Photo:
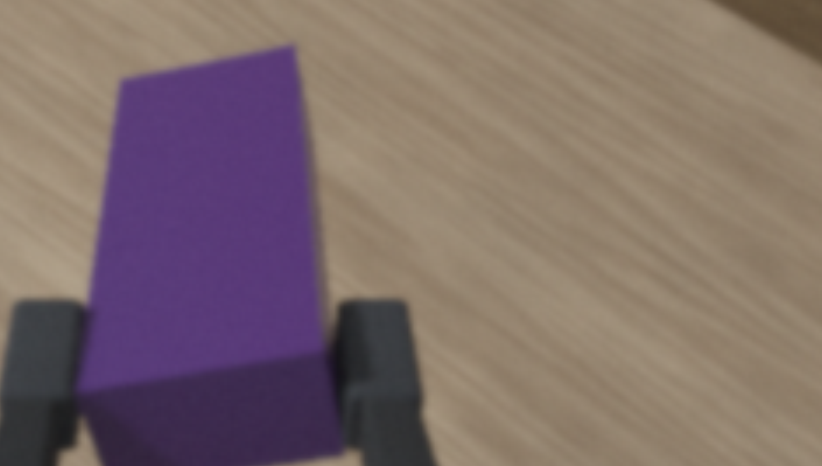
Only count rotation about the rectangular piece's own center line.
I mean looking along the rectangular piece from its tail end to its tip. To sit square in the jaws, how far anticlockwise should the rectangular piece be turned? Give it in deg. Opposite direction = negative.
-13

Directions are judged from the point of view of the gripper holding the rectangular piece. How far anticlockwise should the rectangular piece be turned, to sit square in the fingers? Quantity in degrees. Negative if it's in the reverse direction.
-13

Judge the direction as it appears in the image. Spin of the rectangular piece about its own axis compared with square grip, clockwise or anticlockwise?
Anticlockwise

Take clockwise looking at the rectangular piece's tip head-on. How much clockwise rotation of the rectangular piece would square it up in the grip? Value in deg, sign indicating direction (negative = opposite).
-13
